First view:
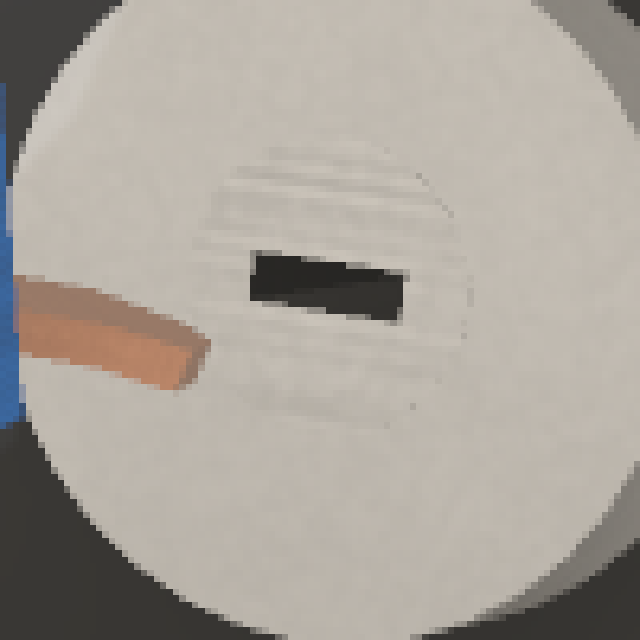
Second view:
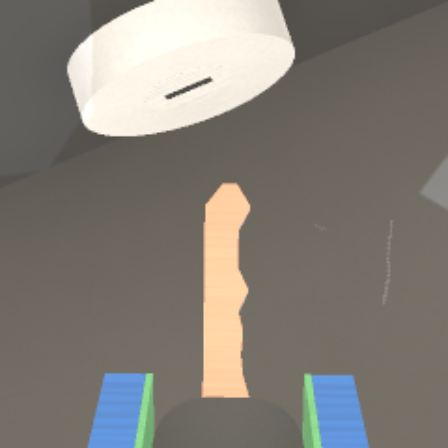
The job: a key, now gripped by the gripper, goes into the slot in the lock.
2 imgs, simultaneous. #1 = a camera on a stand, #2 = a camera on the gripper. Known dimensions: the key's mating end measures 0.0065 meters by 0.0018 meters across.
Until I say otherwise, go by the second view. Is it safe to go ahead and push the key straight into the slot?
No. Tilt the key's back end 17 deg right and 5 deg farther from the camera, pivoting on its leading end. Turn it 17 deg counterclockwise, as seen from its back end. Move the key 1 mm left and 1 mm closer to the camera. Then slide it straight in.
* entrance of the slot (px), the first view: [326, 286]
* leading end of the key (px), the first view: [187, 351]
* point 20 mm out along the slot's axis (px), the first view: [106, 320]
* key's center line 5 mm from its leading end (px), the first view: [102, 337]
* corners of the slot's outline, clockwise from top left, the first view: [253, 250], [406, 272], [400, 323], [248, 299]
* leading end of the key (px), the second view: [229, 186]
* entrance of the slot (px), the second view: [188, 88]
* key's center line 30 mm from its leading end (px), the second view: [228, 409]
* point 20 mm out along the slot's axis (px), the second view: [233, 226]
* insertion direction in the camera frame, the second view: [-0.29, -0.94, 0.18]
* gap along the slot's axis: 14 mm
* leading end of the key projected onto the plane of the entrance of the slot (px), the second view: [197, 88]
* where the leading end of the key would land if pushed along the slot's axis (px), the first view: [342, 326]

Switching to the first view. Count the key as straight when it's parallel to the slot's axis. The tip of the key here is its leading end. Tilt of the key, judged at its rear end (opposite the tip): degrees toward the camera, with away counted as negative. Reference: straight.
-13°

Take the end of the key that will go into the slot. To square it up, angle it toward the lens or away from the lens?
Away from the lens
